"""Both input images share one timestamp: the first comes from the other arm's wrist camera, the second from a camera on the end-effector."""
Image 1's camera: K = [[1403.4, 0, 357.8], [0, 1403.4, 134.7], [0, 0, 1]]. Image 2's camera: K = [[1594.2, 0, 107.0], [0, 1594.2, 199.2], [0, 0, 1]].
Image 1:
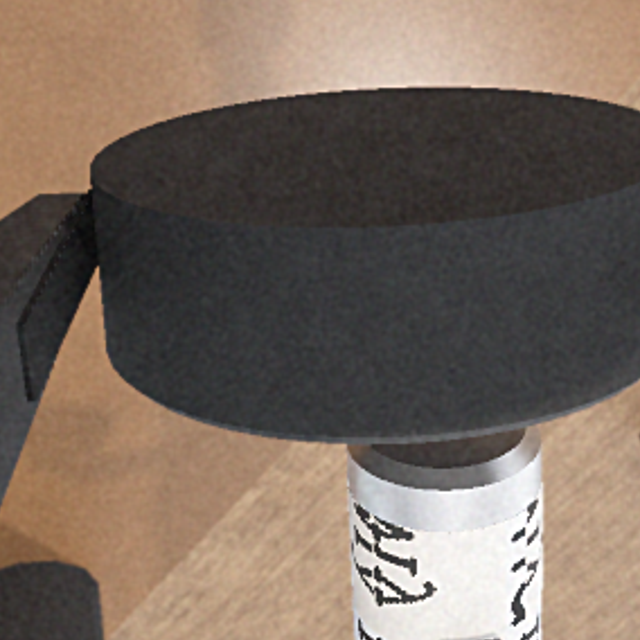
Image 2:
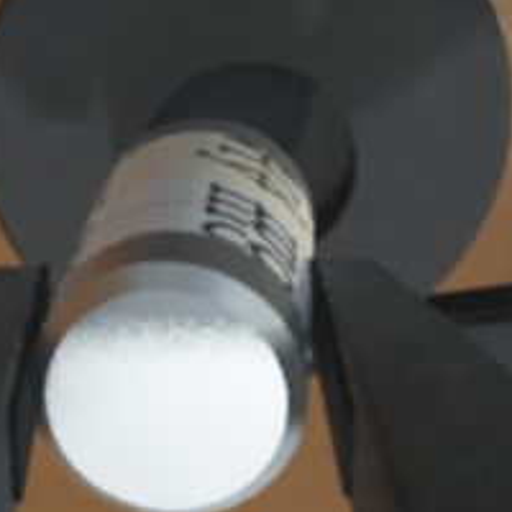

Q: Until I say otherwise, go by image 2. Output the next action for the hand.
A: Tilt the grasped can's back end 5 degrees right, pivoting on its leading end. Move the grasped can 6.1 mm right. Then slide it straight in.
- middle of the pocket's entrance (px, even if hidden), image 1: [437, 324]
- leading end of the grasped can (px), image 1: [443, 424]
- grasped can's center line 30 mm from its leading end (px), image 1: [446, 612]
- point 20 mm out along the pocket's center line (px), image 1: [443, 468]
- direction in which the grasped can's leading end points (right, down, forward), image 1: [-0.04, -0.95, -0.31]
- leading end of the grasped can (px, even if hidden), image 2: [206, 216]
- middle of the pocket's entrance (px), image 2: [249, 166]
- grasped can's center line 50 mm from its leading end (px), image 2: [168, 385]
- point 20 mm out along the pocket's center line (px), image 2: [256, 213]
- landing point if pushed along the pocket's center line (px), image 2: [204, 176]
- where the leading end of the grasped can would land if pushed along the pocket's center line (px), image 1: [438, 307]
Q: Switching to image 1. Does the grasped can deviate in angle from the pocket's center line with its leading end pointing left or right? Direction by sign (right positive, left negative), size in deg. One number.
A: +1
